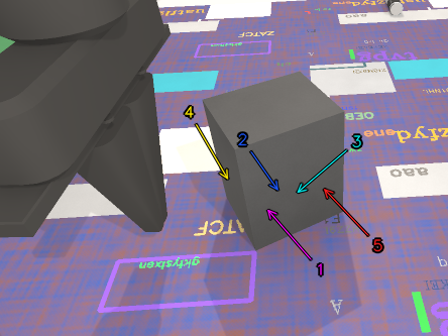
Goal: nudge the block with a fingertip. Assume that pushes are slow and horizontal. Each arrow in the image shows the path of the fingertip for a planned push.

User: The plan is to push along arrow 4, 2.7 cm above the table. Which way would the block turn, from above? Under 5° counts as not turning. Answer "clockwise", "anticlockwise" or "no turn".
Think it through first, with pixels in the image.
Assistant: The push goes from (196, 124) to (227, 178).
In the image, it goes mostly down.
The center of mass is at (277, 160). Projected to the push's height, it's at (279, 169).
The push's line passes left of the center of mass.
Pushing down, left of the center of mass, turns it counterclockwise.
Answer: anticlockwise
